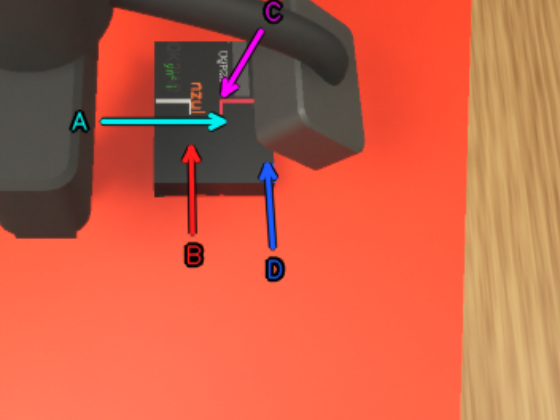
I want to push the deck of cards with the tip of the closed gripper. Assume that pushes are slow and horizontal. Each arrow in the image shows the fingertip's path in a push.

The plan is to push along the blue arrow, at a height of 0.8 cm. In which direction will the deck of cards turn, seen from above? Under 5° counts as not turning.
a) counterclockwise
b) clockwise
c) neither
a
